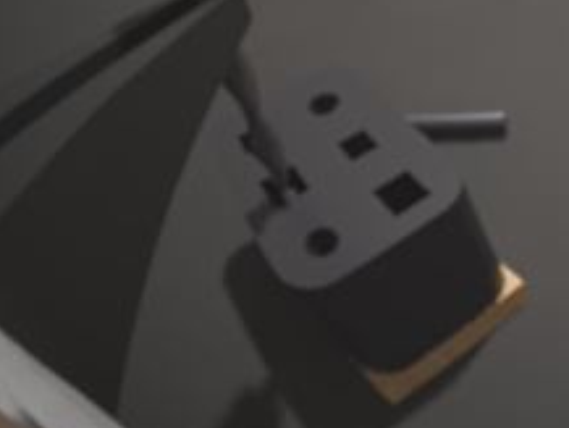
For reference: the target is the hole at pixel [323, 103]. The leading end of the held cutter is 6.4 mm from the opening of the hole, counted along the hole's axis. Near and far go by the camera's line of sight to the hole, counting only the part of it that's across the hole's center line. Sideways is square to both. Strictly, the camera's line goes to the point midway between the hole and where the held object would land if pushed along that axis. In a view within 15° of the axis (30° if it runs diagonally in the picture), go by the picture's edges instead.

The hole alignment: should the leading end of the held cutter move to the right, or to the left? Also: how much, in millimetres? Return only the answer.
23.3 mm right
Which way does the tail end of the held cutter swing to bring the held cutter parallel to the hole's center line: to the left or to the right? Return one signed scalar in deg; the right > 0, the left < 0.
-4
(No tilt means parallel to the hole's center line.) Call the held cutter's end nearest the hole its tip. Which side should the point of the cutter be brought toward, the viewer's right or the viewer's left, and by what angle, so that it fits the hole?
The viewer's right, 4°
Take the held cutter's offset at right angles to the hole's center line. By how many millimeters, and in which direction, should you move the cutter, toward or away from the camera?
31.1 mm away from the camera
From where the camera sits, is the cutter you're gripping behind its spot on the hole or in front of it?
In front
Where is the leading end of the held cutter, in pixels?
x=279, y=177
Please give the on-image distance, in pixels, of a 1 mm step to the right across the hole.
2.9
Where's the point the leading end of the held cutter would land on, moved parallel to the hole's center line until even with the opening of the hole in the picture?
x=289, y=193
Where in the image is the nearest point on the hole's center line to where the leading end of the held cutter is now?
x=317, y=88
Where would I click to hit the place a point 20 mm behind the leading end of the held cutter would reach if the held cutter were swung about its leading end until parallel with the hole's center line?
x=249, y=123
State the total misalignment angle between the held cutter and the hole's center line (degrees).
5
